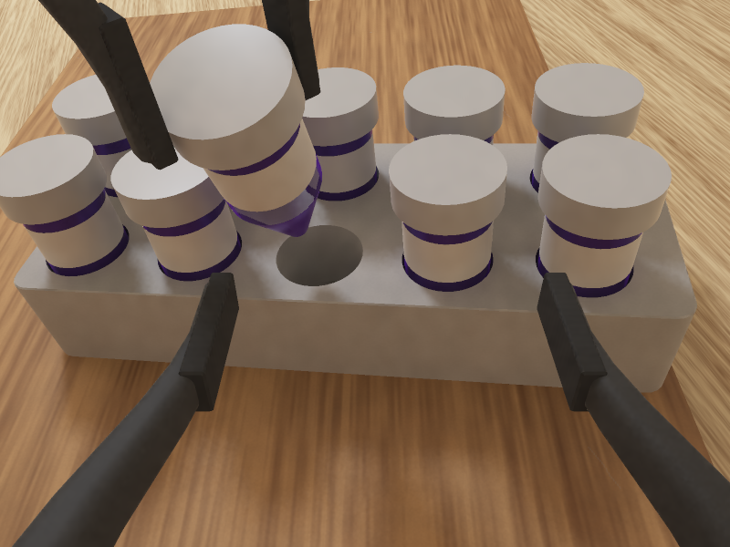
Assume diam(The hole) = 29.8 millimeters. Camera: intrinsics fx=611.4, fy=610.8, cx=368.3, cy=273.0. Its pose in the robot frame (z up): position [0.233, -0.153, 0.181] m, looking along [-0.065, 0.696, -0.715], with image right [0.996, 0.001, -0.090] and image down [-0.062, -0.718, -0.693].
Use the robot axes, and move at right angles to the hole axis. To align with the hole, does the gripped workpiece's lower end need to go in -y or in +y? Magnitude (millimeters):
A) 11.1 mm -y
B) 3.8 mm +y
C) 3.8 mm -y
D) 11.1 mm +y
B
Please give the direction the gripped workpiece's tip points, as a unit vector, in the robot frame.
[0.08, 0.30, -0.95]
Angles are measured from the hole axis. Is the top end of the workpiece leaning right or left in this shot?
Left.
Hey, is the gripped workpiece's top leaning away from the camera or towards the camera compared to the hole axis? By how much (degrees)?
Towards, 16 degrees
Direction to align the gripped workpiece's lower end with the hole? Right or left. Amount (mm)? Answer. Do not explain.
Right, 5.1 mm
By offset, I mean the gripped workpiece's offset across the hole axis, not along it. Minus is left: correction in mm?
5.1 mm
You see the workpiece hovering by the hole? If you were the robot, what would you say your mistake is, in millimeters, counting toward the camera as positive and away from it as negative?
+2.8 mm
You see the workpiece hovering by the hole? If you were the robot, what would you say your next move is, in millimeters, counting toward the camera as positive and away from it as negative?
-2.8 mm
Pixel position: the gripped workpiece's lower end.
(297, 227)
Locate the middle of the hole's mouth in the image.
(319, 254)
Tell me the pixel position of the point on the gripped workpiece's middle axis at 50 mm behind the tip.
(243, 124)
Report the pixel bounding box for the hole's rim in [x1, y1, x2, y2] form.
[276, 225, 363, 286]
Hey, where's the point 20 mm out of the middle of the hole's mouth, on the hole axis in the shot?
(310, 208)
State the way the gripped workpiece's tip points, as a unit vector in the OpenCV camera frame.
[0.16, 0.44, 0.88]
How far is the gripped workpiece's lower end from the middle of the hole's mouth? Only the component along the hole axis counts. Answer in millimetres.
16.0 mm
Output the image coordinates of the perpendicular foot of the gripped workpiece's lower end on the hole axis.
(312, 218)
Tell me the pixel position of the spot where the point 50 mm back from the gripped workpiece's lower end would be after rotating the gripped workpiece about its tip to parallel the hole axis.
(264, 83)
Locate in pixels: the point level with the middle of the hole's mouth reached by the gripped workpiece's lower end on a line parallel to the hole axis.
(305, 263)
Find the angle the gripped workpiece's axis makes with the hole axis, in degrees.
18 degrees
